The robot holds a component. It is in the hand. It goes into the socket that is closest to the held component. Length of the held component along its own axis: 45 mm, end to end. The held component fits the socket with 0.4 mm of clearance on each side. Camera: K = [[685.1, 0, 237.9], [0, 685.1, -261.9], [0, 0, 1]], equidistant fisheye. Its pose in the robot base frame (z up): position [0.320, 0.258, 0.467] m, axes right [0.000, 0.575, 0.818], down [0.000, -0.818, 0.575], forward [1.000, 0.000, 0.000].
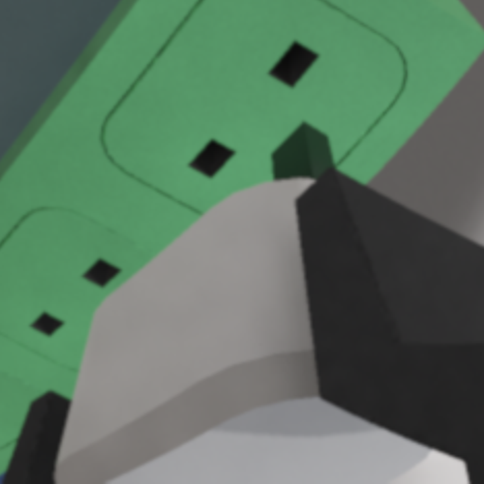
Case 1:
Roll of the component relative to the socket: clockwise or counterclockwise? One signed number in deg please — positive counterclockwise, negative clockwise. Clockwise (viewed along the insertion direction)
-3
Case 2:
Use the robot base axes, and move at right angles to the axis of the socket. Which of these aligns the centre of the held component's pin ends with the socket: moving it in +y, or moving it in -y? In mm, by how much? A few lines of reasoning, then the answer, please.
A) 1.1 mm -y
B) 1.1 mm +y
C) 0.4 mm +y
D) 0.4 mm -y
Move right ≈ 1.3 mm, along [0.00, 0.59, 0.80]
Move away from the camera ≈ -0.4 mm, along [0.00, -0.80, 0.59]
y: 1.3 × 0.59 + -0.4 × -0.8 = 1.1 mm
Answer: B
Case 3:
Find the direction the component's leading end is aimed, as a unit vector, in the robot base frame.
[1.00, 0.00, 0.00]
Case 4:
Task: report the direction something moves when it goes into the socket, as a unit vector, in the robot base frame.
[1.00, 0.00, 0.00]
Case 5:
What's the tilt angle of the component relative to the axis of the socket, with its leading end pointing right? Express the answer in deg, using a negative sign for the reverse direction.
0
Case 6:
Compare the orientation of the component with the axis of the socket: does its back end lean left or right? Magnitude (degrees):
0 deg
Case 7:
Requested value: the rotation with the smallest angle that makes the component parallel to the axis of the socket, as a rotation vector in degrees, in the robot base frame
[0, 0, 0]
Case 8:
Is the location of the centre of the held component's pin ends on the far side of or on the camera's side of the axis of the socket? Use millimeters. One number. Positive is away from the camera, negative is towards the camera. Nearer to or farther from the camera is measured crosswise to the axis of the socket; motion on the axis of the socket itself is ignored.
+0.4
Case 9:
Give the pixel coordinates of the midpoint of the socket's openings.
[251, 114]
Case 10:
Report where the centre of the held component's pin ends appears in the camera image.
[244, 195]
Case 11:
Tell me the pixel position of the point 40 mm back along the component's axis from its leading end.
[247, 448]
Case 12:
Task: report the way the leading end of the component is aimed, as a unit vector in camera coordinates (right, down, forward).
[0.00, 0.00, 1.00]
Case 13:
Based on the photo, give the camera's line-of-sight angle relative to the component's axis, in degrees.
38 deg
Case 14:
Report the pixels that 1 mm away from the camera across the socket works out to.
5.2
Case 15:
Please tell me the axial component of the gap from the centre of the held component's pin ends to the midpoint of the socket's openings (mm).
20.9 mm
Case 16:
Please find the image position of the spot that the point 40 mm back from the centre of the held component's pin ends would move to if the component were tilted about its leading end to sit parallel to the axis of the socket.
[247, 448]
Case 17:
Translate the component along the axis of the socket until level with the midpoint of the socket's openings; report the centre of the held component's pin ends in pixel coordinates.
[243, 116]
